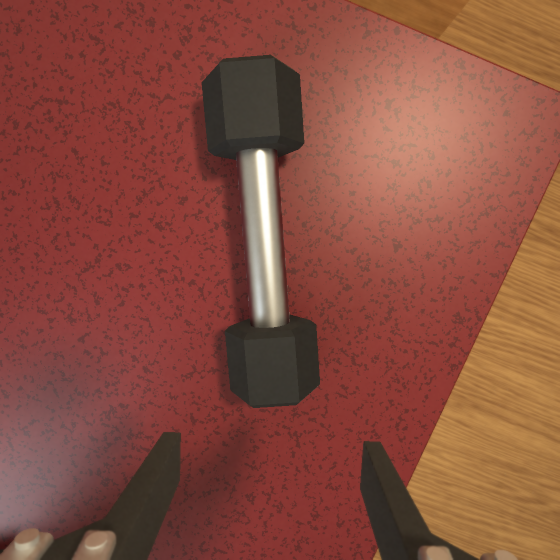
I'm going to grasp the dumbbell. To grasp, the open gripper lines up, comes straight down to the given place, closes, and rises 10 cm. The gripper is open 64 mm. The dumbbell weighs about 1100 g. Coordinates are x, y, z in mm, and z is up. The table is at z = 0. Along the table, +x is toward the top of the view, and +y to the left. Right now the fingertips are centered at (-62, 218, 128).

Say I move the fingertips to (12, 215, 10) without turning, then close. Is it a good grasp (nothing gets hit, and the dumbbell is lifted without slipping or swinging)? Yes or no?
Yes

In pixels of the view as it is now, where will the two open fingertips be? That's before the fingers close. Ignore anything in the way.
(229, 238) and (331, 243)

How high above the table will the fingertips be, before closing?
10 mm
